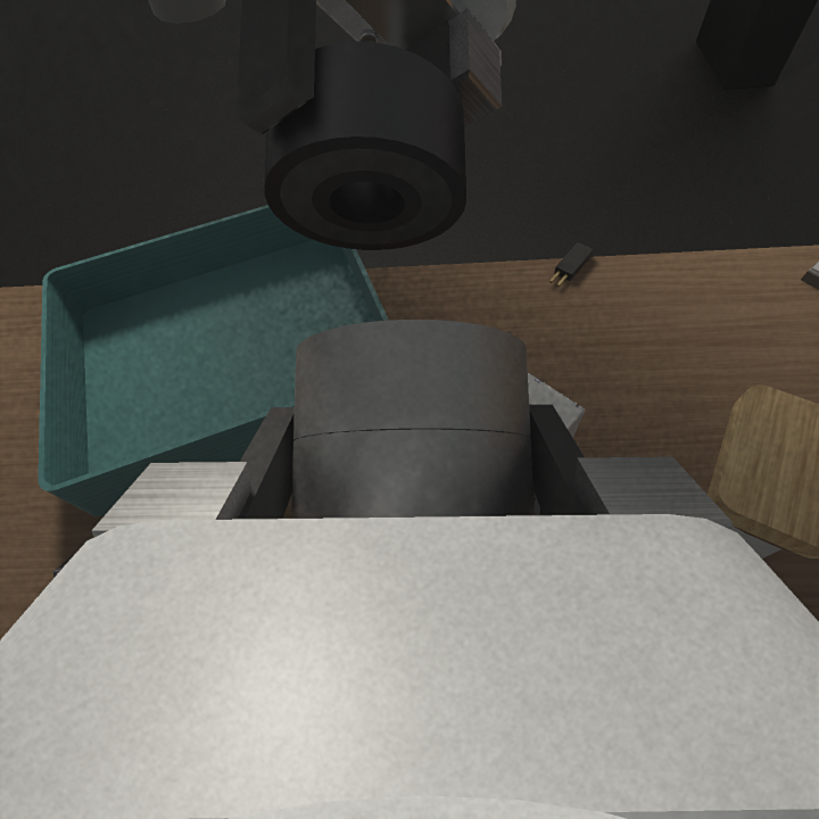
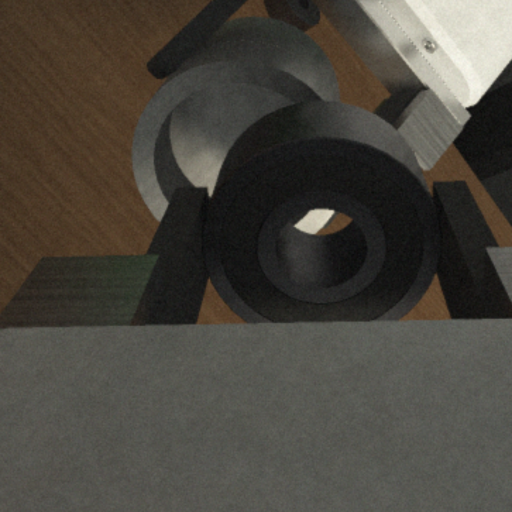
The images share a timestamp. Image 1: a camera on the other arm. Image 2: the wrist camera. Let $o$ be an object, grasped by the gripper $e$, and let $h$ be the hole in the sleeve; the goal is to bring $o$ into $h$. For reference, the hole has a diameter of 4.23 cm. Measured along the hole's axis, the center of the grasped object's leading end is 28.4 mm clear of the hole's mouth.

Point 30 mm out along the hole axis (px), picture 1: (410, 238)
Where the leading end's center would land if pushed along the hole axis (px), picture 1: (366, 333)

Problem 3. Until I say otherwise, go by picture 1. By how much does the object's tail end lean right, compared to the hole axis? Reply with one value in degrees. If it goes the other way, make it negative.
0.0

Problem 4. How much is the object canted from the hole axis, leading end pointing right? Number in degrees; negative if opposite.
0.0

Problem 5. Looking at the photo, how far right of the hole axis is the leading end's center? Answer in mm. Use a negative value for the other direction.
-10

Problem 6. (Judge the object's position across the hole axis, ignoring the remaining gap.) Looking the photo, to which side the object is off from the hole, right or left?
Left
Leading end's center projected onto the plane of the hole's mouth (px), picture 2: (319, 147)

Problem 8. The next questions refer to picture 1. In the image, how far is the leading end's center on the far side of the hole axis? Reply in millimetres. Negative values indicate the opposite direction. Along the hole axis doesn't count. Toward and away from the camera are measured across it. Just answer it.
-18

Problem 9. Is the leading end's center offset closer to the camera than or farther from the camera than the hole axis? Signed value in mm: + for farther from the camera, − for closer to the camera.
-18
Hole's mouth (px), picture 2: (239, 166)
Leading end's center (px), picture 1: (367, 204)
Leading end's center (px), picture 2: (320, 200)
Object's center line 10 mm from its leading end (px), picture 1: (367, 161)
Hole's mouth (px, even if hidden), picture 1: (411, 356)
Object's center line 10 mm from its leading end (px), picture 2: (320, 224)
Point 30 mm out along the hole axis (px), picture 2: (224, 225)

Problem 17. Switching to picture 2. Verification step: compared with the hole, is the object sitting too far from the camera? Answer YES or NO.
NO

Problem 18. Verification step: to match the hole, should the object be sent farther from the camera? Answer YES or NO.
YES
